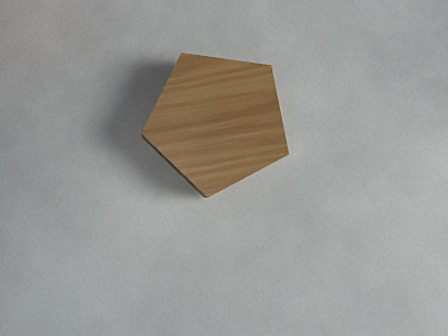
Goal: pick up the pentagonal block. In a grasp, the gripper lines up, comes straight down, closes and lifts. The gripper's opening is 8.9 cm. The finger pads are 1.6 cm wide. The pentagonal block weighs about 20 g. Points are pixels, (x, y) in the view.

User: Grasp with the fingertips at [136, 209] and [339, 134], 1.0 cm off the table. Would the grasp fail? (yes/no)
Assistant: no
